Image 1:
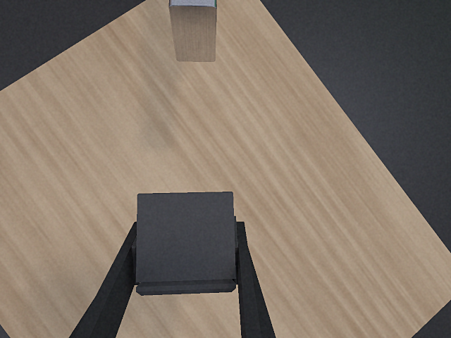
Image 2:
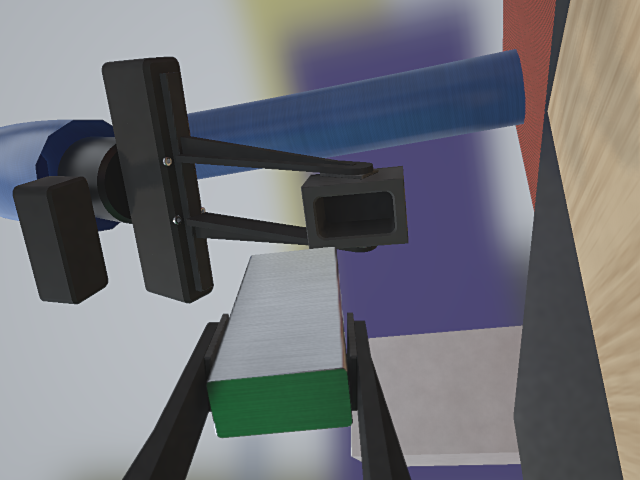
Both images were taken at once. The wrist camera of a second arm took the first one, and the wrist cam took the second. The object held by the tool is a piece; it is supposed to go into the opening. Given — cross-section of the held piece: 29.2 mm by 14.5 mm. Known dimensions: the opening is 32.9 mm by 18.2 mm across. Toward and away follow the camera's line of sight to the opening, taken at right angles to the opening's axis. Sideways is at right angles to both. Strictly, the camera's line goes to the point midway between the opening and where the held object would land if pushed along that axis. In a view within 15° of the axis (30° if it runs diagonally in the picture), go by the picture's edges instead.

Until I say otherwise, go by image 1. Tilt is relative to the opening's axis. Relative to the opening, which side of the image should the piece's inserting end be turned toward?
Right
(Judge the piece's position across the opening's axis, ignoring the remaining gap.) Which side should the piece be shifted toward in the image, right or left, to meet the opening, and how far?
Left, 2.8 mm
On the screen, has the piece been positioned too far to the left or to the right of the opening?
It has been positioned too far to the right.
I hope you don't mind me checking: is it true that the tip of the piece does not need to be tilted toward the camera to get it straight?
Yes
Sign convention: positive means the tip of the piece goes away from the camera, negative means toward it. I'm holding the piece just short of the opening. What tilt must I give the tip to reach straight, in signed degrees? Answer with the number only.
8
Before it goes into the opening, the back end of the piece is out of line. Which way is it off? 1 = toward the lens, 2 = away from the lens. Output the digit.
2
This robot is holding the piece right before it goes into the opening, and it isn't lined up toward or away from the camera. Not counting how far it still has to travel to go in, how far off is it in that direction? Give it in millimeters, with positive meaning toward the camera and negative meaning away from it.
+16.5 mm
